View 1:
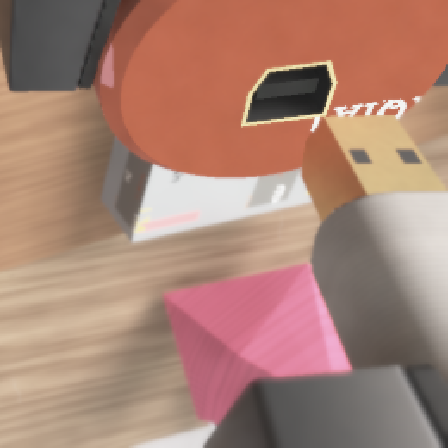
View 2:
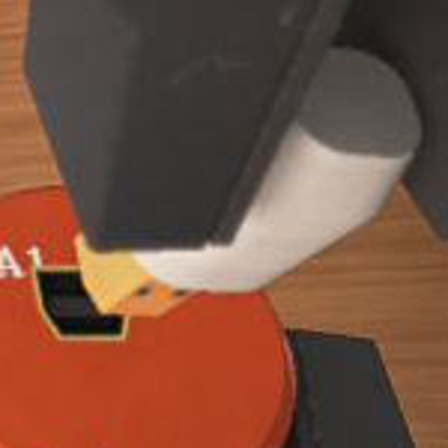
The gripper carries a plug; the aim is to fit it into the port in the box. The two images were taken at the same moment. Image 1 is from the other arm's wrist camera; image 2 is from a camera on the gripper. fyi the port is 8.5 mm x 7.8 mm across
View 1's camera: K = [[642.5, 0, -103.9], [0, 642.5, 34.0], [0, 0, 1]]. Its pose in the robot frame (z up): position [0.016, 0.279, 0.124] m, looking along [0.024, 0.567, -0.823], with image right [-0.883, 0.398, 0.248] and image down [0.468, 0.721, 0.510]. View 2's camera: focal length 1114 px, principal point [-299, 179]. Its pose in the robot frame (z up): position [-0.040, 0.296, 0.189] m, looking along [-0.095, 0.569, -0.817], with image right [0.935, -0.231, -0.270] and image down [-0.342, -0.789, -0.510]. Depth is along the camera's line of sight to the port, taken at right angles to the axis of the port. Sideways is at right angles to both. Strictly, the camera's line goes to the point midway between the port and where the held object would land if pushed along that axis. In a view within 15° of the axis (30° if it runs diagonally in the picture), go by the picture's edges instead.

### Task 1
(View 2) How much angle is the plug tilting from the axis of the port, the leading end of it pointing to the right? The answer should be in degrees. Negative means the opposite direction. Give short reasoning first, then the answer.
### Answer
Leading end at [120, 278]
30 mm back along its center line: [336, 111]
If it were straight, that would be at [244, 62]
The difference has a component of 105.5 px to the right
At about 15.59 px/mm, that's 105.5 / 15.59 = 6.8 mm
Its tail end leans asin(6.8 / 30) = 13° that way, so its leading end points to the left
Final answer: -13
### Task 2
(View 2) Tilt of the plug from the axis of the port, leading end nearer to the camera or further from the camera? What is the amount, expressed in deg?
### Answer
0 degrees
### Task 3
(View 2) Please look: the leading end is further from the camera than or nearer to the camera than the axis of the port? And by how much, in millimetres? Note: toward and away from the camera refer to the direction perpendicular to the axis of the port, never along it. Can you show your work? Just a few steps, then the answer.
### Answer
View 2: leading end at [120, 278], port at [83, 302]
View 1: leading end at [351, 144], port at [290, 93]
Let g be the gap along the axis, d the offset away from view 2's camera, and s the offset to the right in view 2
s ≈ 1.9 mm
In view 2 it looks 3.6 mm out along the axis: 0.56 g + 0.83 d - 0.01 s = 3.6
In view 1 it looks 6.5 mm out along the axis: 0.79 g + 0.25 d - 0.57 s = 6.5
Solving: g = 10.5 mm, d = -2.7 mm
Final answer: Nearer, 2.7 mm
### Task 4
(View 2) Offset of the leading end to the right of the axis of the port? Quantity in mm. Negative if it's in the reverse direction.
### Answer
+1.9
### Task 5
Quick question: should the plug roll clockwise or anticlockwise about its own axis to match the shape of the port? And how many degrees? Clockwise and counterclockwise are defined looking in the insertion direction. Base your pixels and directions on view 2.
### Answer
Clockwise, 2 degrees
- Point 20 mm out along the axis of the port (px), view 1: [403, 252]
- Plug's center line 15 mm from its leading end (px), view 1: [428, 276]
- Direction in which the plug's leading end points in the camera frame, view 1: [0.20, -0.52, 0.83]
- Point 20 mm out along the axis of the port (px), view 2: [143, 190]
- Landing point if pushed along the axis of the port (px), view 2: [90, 332]
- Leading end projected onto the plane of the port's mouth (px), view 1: [296, 71]
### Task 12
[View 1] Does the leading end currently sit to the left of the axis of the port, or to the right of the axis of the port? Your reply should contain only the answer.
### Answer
Right
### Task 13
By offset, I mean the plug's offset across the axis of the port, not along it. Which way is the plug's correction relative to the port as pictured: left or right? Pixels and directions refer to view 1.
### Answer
Left
